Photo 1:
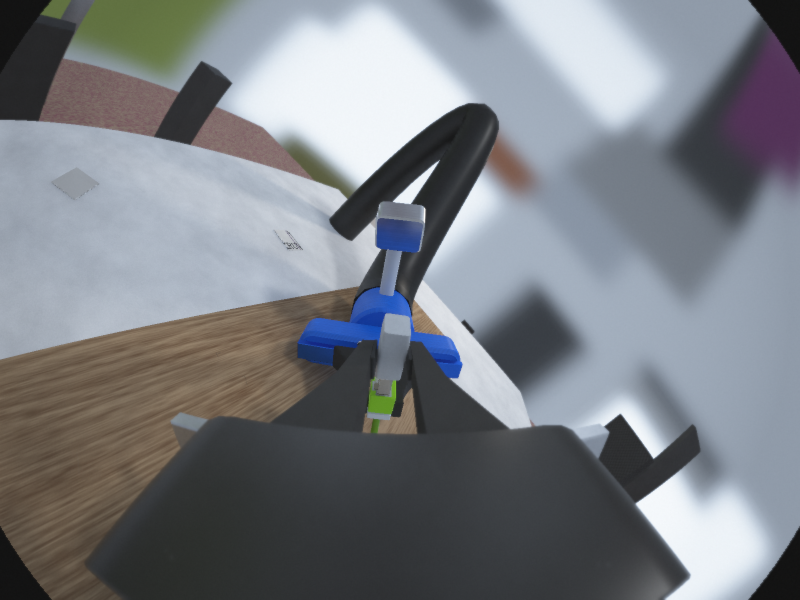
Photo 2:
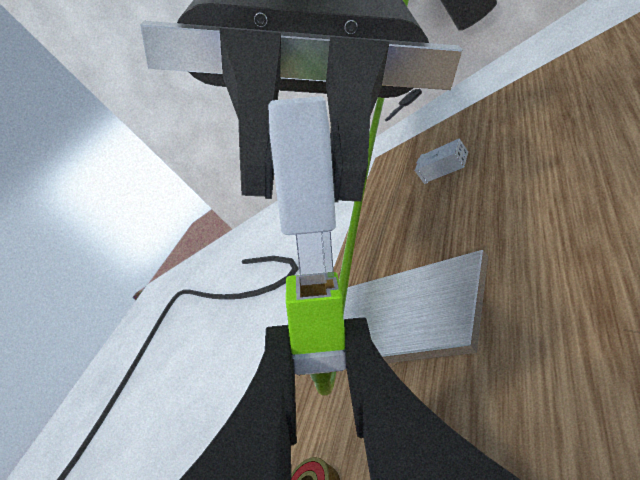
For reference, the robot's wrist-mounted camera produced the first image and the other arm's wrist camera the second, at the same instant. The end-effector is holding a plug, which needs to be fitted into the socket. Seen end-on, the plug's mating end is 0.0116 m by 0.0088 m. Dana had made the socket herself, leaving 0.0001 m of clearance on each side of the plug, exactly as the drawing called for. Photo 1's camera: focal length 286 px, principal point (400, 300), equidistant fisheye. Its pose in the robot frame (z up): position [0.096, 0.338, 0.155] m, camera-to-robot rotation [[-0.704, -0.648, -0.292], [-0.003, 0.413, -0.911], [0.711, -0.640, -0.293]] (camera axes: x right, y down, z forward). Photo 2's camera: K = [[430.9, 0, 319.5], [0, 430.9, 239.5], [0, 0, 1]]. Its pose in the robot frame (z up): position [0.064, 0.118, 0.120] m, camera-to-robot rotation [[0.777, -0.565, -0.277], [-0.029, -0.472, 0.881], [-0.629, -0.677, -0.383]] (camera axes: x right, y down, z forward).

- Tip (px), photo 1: (383, 386)
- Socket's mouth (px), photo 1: (383, 387)
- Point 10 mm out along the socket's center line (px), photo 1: (386, 375)
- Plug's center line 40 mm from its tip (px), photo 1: (395, 332)
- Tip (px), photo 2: (312, 274)
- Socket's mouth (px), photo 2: (312, 285)
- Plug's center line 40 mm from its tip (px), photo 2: (298, 122)
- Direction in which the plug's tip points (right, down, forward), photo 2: [0.08, 0.93, 0.37]
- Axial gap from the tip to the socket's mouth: 2.2 mm
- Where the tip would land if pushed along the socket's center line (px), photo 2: (313, 282)
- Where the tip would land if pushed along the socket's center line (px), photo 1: (383, 389)
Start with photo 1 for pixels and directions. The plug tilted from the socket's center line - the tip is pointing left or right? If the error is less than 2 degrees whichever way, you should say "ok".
ok
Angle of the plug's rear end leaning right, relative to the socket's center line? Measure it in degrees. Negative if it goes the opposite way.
0.0
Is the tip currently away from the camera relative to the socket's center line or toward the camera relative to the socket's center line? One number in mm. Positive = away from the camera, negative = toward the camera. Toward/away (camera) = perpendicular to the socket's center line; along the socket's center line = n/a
-1.8
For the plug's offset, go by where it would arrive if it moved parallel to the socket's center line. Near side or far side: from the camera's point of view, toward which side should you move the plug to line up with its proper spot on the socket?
Far side
